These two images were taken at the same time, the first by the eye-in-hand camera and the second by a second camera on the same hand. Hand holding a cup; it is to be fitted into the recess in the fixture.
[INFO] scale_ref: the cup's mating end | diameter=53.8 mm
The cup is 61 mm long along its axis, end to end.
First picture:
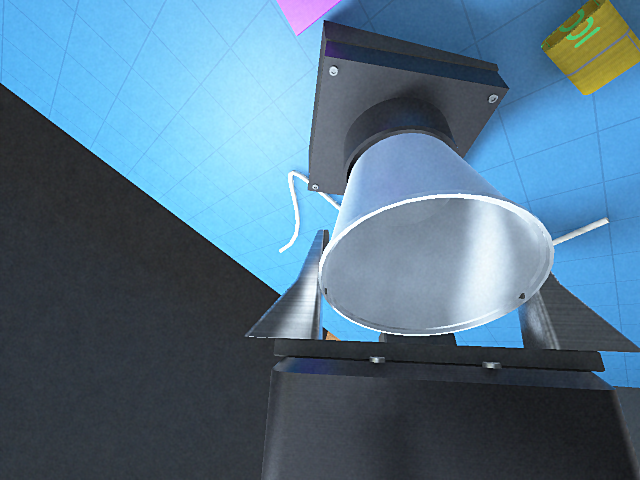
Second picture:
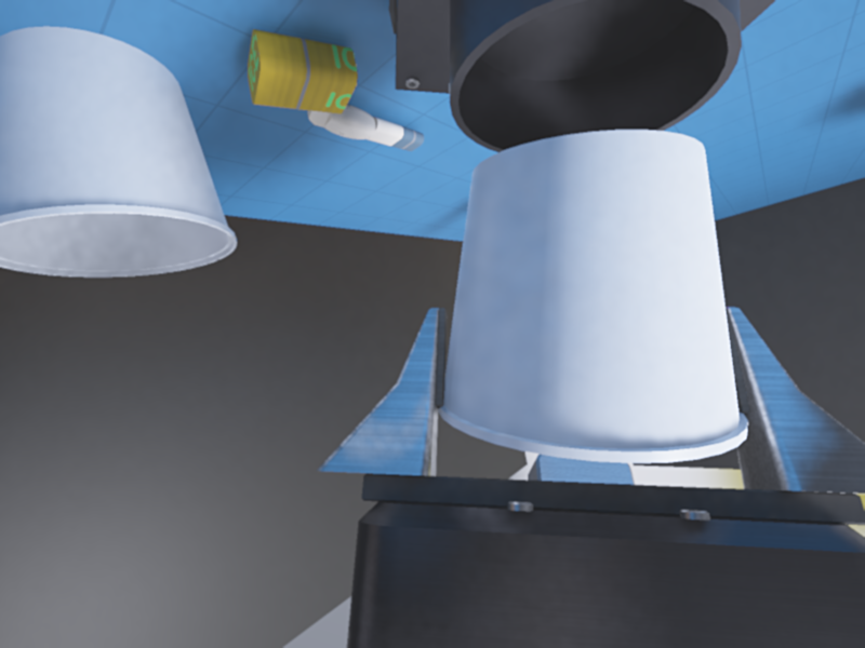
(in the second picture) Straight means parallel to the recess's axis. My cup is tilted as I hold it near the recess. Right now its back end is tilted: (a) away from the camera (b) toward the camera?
a
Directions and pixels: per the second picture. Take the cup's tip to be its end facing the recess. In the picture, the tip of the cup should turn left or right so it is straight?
left
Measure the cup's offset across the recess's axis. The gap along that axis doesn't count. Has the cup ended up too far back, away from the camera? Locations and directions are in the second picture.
Yes
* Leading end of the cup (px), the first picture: [401, 185]
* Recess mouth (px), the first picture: [399, 177]
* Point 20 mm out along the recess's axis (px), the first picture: [403, 203]
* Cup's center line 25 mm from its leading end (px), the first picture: [409, 217]
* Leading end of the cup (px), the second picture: [578, 169]
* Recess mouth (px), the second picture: [579, 98]
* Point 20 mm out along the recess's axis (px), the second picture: [581, 179]
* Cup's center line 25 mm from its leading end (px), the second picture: [576, 268]
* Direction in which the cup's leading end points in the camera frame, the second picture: [-0.01, -1.00, -0.09]
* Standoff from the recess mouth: 14.5 mm
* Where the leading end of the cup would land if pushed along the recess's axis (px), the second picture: [577, 115]
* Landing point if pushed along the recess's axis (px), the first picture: [398, 167]
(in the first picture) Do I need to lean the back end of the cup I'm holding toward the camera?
No.
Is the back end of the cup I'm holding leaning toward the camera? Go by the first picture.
Yes.
